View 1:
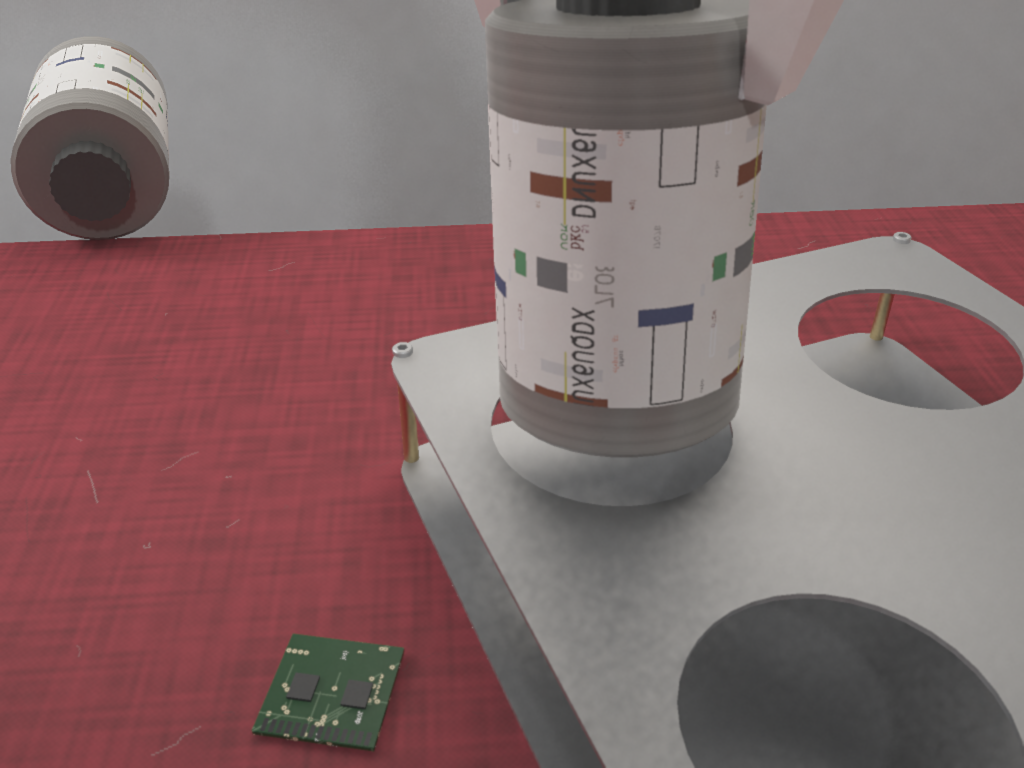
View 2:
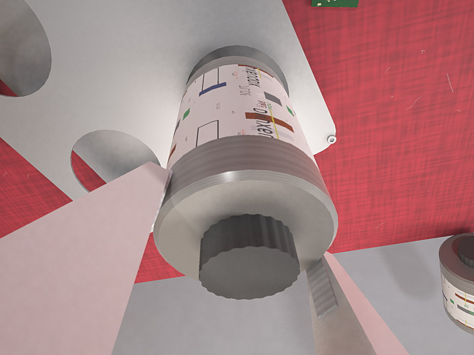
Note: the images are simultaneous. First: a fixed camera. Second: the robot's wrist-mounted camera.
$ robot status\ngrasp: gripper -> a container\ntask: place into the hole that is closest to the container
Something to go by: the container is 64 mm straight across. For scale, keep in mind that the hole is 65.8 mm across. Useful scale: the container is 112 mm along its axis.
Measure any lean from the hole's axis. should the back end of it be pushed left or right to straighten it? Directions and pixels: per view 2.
left
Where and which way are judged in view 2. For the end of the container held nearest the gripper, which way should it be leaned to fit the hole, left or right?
left
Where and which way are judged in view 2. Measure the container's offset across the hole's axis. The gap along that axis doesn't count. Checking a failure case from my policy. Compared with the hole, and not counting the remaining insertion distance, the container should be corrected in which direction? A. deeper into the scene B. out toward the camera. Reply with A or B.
B
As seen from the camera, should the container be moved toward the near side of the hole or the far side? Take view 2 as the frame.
near
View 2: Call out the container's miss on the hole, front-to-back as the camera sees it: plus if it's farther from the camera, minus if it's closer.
+1.8 mm
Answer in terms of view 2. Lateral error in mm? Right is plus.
-1.4 mm
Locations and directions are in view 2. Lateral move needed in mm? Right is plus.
1.4 mm
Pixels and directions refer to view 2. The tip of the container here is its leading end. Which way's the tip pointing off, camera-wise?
Toward the camera.
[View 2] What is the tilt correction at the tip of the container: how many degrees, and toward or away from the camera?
8° away from the camera
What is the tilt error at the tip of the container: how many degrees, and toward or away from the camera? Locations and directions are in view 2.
8° toward the camera
